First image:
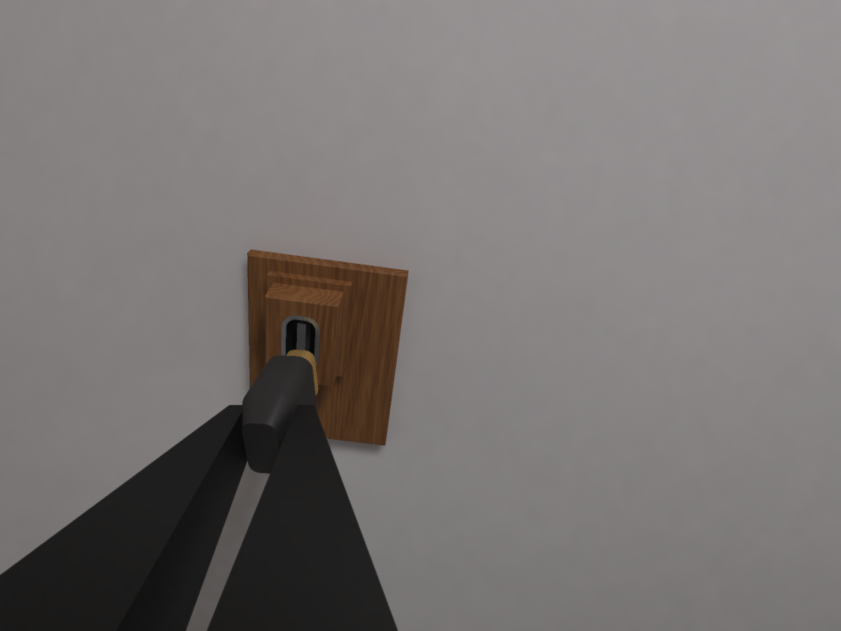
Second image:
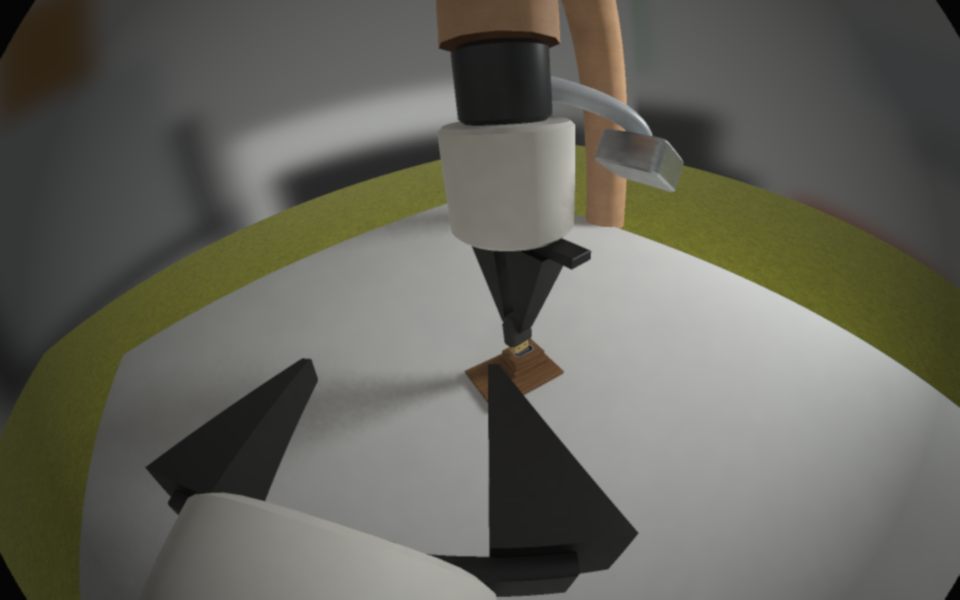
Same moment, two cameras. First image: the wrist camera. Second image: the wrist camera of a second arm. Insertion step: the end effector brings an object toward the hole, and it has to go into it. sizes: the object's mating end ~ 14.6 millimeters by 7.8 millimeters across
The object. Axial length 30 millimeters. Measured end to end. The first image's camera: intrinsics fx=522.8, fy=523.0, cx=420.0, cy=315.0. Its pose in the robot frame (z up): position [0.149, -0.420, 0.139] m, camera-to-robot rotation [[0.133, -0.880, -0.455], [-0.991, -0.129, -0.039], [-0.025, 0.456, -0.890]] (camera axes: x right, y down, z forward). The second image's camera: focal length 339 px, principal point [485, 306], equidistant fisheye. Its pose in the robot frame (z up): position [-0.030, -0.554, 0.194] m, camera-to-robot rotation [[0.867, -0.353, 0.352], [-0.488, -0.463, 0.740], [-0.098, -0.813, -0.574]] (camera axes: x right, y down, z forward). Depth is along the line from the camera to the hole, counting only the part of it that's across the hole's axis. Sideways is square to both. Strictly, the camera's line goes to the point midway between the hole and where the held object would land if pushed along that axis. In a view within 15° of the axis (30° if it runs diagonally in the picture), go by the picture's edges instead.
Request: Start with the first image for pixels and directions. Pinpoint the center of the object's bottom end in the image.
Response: [302, 373]
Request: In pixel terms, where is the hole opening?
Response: [300, 343]
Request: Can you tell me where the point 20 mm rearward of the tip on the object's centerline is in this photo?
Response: [277, 419]
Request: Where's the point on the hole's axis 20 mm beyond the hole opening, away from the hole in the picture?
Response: [281, 385]
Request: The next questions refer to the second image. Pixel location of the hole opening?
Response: [522, 350]
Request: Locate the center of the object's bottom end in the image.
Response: [519, 347]
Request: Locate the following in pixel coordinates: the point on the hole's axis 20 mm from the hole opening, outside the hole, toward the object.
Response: [522, 330]
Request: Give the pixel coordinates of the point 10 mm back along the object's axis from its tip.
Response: [518, 337]
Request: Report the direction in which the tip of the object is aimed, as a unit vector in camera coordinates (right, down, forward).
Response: [0.13, 0.84, 0.52]
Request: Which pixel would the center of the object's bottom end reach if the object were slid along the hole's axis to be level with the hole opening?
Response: [519, 354]
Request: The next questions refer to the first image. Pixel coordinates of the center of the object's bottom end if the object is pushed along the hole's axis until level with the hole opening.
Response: [308, 359]
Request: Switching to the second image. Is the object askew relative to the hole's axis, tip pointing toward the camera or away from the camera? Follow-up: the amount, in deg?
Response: 3° toward
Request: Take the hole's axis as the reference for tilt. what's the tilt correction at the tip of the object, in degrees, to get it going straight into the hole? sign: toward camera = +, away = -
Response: -3°
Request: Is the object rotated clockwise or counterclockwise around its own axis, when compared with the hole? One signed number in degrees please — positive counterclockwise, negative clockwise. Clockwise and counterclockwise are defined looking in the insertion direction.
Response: +8
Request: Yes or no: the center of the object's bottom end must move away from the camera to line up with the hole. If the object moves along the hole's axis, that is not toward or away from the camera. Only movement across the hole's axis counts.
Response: Yes
